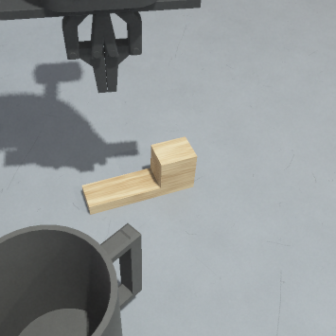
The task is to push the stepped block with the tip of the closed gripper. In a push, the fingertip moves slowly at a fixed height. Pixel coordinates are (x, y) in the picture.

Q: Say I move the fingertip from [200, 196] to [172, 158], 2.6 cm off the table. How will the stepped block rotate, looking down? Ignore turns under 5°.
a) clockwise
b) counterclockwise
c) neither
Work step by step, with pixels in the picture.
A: In the picture, it goes mostly up.
The center of mass is at [154, 174]. Projected to the push's height, it's at [154, 166].
The push's line passes right of the center of mass.
Pushing up, right of the center of mass, turns it counterclockwise.
Answer: b
